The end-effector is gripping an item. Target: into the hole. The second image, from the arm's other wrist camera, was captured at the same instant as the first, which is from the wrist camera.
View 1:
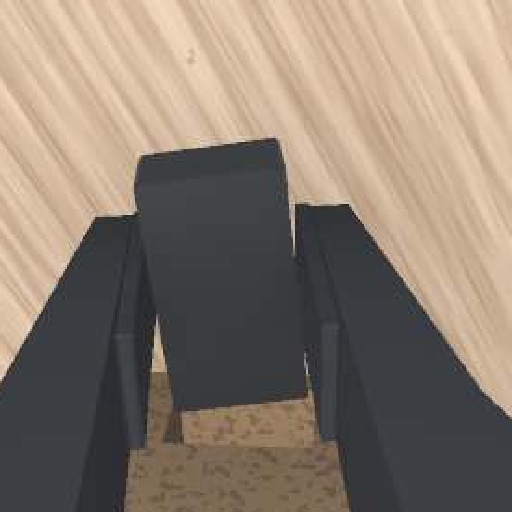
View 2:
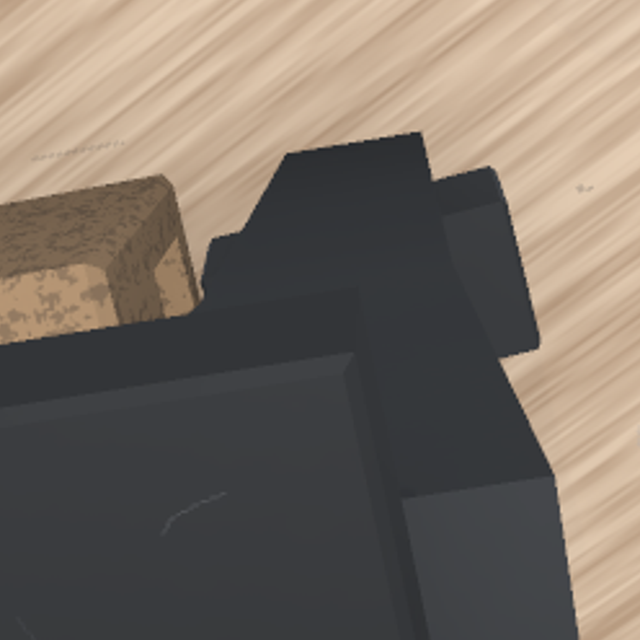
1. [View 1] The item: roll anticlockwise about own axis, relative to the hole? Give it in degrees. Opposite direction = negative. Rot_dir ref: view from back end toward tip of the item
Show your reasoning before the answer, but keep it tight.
Across its tip, its midline runs from (180, 393) to (300, 379)
Matched to the hole, that would run from (181, 388) to (301, 384)
So it's rolled about 9° anticlockwise
So: 9
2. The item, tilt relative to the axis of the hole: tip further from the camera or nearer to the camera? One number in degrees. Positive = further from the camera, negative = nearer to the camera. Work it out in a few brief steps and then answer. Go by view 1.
If it were straight, the item would be seen about 55° from end-on
It's seen about 57° from end-on
Its back end leans 57 - 55 = 2° further from the camera, so its tip points nearer to the camera
So: -2
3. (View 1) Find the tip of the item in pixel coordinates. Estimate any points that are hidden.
(240, 386)
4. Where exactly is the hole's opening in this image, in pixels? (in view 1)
(241, 415)
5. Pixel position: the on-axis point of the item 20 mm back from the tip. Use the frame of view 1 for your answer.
(224, 276)
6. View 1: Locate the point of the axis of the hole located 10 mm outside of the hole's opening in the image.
(237, 365)
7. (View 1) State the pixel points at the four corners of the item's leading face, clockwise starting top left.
(180, 375), (297, 361), (304, 398), (179, 412)
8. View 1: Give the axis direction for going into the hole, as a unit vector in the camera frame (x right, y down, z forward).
[0.08, 0.87, 0.48]
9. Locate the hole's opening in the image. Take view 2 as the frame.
(187, 340)
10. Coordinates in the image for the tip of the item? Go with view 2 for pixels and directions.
(227, 330)
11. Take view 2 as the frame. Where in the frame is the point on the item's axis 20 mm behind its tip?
(376, 291)
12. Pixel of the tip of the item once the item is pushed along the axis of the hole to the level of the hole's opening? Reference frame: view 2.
(188, 338)
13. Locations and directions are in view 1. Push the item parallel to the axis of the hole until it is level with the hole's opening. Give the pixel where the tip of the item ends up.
(241, 412)
